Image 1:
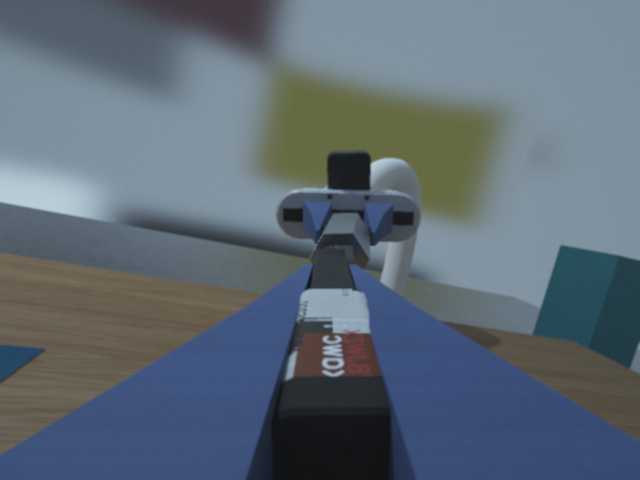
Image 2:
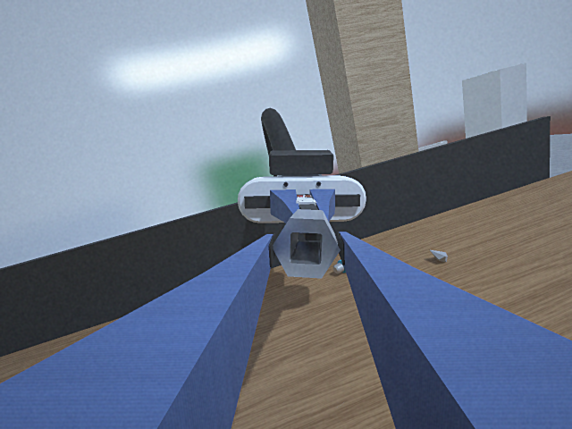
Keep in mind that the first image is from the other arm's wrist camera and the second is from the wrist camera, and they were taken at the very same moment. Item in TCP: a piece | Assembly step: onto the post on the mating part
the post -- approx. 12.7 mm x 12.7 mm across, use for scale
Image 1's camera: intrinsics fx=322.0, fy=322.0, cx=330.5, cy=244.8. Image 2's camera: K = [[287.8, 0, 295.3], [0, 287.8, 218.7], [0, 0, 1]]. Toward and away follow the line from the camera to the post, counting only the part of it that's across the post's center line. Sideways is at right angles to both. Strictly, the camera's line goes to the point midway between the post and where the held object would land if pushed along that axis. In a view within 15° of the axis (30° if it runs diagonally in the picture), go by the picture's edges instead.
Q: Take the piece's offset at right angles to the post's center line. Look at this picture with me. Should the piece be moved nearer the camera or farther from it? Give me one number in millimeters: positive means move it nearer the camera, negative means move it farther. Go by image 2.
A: -2 mm

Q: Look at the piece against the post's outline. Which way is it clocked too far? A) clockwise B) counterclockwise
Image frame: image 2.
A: A

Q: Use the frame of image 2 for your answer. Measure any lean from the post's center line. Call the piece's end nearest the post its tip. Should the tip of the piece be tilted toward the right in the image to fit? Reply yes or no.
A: no

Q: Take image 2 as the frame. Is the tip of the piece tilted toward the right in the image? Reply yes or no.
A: yes

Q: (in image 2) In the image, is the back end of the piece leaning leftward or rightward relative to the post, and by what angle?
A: Leftward, 4°

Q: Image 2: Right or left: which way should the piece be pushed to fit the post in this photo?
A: It should be pushed to the right.

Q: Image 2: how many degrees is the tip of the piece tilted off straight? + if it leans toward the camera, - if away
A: -8°
